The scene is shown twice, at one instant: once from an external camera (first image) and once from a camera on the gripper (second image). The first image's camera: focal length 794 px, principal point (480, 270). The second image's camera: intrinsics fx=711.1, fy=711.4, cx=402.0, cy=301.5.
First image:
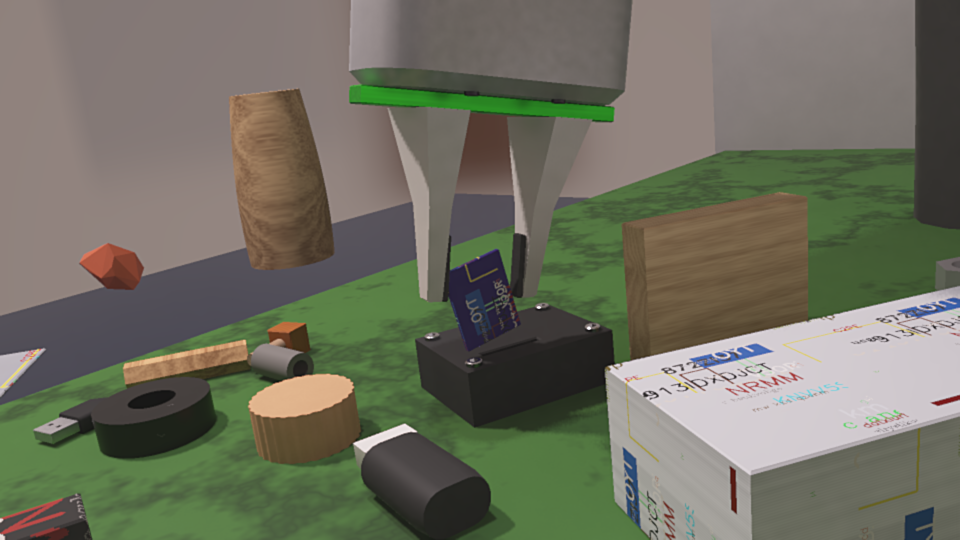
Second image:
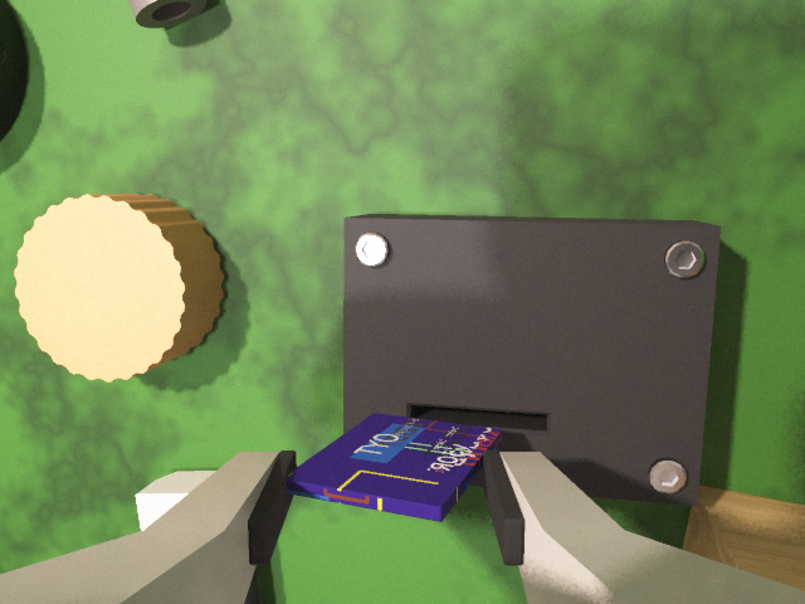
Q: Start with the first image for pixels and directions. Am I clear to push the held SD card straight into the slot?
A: No. Swing the held SD card's rear end 9.9° to the right and 5.7° further from the camera, pivoting on its leading end. Move the held SD card 6 mm to the right and 3 mm further from the camera. Then guide it straight in.
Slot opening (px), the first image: (510, 346)
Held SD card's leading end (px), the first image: (494, 337)
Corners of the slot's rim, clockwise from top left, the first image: (480, 353), (536, 337), (540, 339), (483, 355)
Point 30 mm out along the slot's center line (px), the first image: (502, 271)
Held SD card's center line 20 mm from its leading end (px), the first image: (479, 290)
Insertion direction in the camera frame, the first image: [0.11, 0.96, 0.25]
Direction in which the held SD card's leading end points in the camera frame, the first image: [0.28, 0.90, 0.34]
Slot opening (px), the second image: (477, 418)
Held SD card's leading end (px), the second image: (436, 426)
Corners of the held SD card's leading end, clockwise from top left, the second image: (374, 412), (503, 429), (502, 441), (374, 423)
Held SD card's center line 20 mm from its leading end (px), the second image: (391, 467)
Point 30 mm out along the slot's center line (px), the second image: (458, 485)
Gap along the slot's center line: 5 mm
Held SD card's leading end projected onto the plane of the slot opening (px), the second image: (440, 416)
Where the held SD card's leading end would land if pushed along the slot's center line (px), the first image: (495, 350)
